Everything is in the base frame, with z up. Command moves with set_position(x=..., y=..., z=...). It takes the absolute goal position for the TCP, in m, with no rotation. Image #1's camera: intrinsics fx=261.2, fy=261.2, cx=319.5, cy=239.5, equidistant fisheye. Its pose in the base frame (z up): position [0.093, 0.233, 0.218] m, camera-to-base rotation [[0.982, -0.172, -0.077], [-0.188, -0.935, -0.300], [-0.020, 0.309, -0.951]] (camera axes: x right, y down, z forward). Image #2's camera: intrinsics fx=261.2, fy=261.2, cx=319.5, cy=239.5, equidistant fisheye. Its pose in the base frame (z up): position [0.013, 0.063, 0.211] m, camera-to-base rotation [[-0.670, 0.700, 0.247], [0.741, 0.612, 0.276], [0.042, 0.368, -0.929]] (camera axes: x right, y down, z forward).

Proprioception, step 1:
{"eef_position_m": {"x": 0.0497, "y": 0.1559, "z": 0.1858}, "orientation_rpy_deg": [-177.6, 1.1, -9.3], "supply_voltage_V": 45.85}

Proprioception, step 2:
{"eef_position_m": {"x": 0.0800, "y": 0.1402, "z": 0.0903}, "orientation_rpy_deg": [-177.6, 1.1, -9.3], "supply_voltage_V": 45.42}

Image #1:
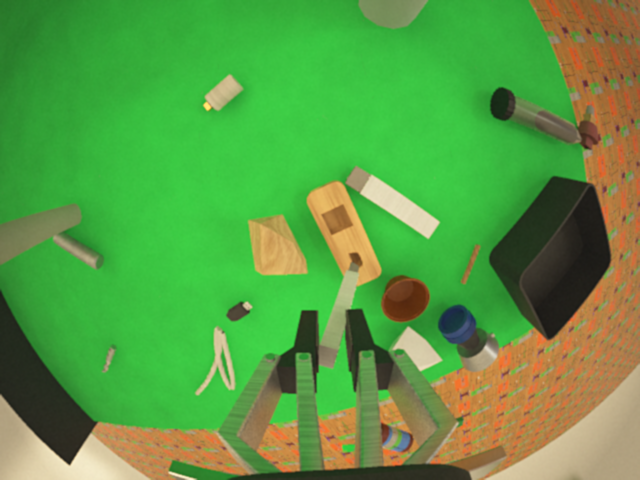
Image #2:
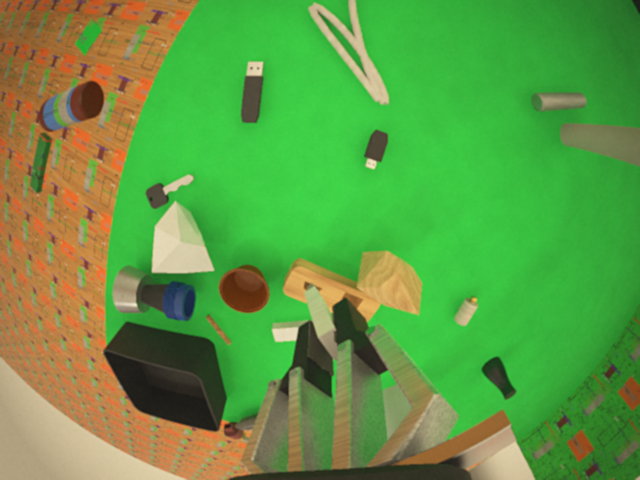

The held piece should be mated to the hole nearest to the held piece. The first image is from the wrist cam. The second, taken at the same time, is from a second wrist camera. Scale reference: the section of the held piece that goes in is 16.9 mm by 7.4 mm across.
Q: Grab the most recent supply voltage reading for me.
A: 45.42 V
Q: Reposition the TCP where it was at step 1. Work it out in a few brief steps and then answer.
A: Now at {"x": 0.0800, "y": 0.1402, "z": 0.0903}
Move by {"x": -0.0303, "y": 0.0157, "z": 0.0955}
x: 0.0800 - 0.0303 = 0.0497
y: 0.1402 + 0.0157 = 0.1559
z: 0.0903 + 0.0955 = 0.1858
Final answer: set_position(x=0.0497, y=0.1559, z=0.1858)
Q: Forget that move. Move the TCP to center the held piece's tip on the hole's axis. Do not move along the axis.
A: set_position(x=0.0842, y=0.1429, z=0.0903)
